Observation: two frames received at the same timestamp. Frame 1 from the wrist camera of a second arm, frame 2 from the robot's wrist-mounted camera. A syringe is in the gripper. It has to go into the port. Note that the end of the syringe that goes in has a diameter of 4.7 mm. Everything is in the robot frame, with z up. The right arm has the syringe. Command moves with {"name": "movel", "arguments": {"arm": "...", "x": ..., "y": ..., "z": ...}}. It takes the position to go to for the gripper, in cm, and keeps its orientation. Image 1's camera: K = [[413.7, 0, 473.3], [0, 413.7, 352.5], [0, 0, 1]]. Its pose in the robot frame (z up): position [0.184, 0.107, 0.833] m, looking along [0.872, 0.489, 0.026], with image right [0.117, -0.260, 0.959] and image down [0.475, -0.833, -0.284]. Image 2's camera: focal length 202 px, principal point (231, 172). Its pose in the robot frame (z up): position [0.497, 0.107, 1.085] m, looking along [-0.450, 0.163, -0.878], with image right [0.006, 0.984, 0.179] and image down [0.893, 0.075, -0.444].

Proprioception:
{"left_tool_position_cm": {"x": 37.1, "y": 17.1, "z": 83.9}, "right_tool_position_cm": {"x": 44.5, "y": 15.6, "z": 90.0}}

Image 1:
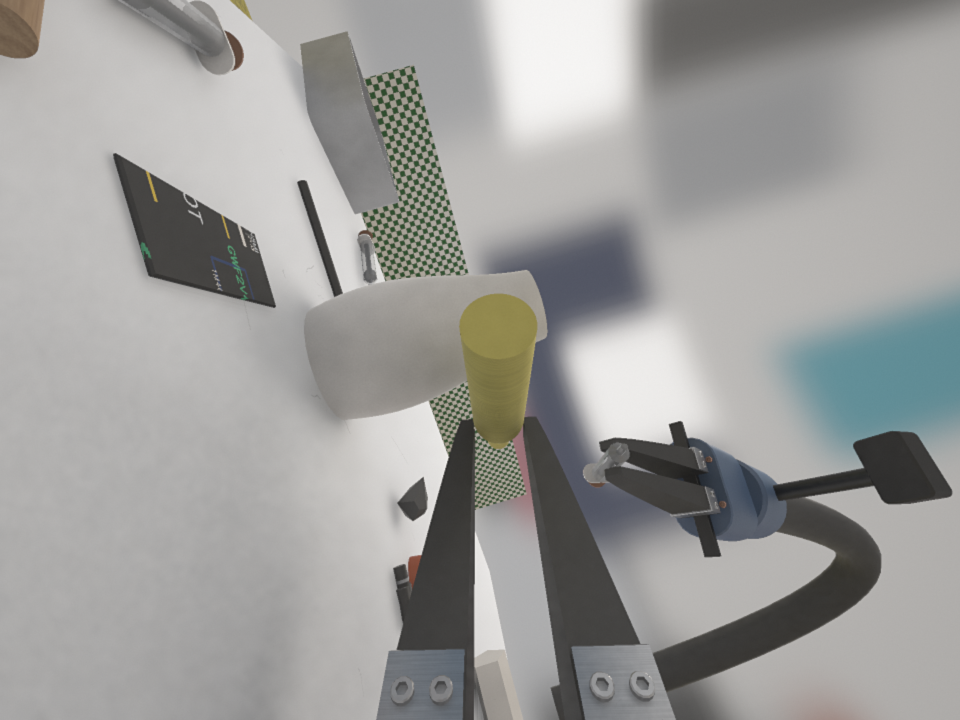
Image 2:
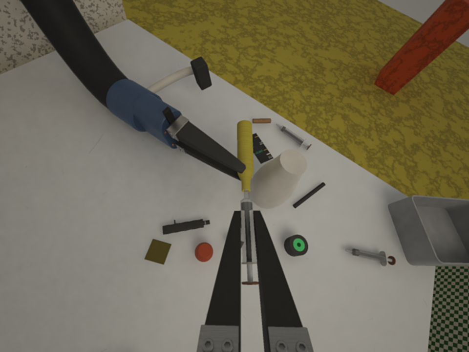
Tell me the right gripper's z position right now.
90.0 cm
